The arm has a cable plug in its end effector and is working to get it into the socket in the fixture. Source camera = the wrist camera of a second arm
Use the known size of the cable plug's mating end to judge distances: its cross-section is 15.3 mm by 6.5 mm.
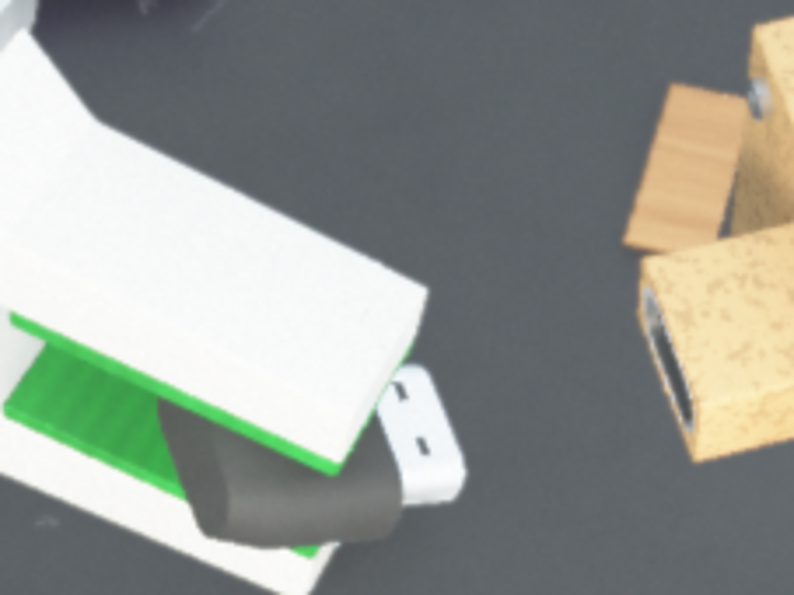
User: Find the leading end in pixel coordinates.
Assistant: [432, 432]
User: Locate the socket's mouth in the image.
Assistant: [668, 360]
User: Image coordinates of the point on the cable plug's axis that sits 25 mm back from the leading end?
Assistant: [220, 450]
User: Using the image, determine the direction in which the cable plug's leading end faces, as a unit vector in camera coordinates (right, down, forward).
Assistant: [0.81, -0.11, 0.58]
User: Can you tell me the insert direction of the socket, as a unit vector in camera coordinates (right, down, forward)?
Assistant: [0.96, -0.25, 0.16]
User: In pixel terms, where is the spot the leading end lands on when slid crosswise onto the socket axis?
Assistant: [428, 418]
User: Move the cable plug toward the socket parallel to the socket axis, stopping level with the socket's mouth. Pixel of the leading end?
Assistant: [673, 373]
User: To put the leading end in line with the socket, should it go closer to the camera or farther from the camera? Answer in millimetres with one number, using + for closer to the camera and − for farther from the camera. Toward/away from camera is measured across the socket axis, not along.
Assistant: -1
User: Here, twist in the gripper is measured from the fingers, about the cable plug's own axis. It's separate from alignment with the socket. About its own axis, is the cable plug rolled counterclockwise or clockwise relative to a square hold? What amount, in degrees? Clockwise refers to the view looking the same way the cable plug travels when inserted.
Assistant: clockwise, 6°
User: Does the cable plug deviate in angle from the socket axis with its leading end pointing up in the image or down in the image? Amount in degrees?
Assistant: down, 8°
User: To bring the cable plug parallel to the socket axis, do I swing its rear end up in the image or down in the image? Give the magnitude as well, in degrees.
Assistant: down, 8°
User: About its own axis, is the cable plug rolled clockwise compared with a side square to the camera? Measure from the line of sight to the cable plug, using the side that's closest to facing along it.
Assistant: no
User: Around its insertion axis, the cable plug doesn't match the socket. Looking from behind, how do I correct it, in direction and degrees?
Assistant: Counter-clockwise by 5°
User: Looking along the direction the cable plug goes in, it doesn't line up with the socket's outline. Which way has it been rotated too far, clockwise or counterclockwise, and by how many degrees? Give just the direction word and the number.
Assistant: clockwise 5
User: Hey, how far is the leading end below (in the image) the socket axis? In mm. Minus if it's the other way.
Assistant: 2
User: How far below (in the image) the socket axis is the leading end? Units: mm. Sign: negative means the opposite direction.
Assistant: 2
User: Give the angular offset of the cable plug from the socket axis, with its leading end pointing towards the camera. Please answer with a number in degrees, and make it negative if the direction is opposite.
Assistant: -26
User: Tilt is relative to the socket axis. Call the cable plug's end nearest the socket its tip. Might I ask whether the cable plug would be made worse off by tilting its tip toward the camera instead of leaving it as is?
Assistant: No
